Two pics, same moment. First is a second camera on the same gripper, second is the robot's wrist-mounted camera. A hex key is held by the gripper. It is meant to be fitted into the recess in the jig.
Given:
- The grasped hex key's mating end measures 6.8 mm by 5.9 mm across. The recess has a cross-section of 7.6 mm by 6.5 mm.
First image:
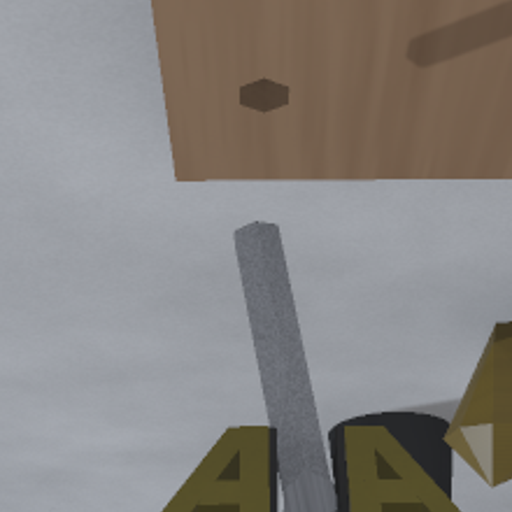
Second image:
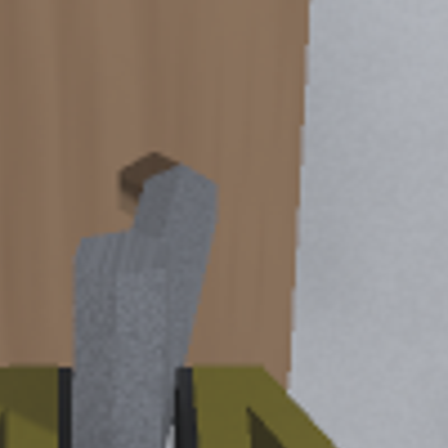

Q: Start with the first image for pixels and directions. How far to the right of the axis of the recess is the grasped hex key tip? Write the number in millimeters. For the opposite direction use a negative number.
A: -1.3

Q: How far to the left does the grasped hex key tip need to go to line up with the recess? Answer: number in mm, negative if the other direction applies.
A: -1.3

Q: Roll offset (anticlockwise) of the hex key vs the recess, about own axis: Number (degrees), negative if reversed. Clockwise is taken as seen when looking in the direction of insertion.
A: 0

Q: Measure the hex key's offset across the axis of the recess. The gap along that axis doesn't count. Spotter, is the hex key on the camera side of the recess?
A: No

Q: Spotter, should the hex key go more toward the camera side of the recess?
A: Yes

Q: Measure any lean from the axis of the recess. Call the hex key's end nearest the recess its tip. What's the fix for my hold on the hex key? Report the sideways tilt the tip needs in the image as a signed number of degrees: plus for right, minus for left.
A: 10°
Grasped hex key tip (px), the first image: (255, 232)
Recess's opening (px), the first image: (264, 95)
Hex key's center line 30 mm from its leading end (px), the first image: (297, 443)
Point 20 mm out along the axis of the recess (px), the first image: (266, 231)
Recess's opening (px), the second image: (154, 189)
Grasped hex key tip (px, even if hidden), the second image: (181, 199)
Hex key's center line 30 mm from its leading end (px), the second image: (135, 375)
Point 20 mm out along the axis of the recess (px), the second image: (166, 289)
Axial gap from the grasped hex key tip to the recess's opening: 16.6 mm
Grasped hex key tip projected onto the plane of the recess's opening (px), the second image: (170, 122)
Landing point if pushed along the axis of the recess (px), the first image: (254, 124)

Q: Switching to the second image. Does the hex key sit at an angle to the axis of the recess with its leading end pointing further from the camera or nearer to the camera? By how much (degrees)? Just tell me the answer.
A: Further, 1 degree

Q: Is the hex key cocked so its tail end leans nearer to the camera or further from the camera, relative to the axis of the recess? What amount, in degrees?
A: Nearer, 1 degree
